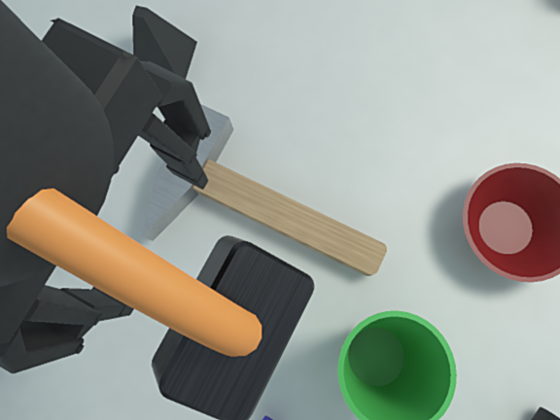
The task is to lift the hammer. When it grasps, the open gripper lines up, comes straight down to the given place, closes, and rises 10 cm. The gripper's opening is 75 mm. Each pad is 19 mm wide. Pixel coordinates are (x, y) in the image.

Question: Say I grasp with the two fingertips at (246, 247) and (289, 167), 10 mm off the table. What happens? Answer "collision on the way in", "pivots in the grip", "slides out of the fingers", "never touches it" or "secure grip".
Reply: pivots in the grip
